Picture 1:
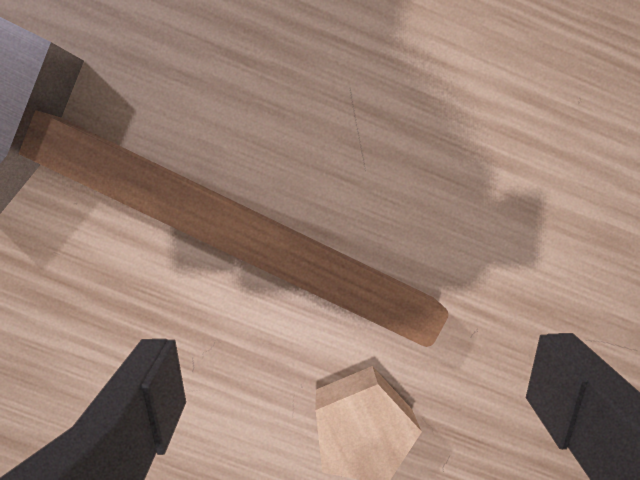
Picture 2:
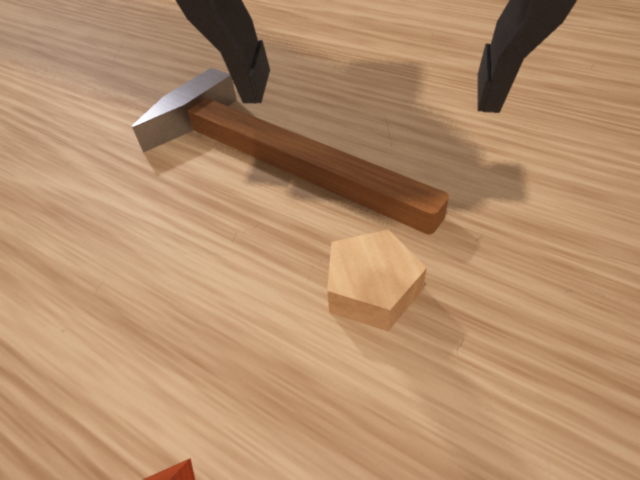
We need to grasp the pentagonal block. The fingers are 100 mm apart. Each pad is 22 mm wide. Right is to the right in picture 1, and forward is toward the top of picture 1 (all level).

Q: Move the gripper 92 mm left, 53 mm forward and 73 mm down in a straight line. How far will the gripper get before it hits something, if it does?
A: About 103 mm
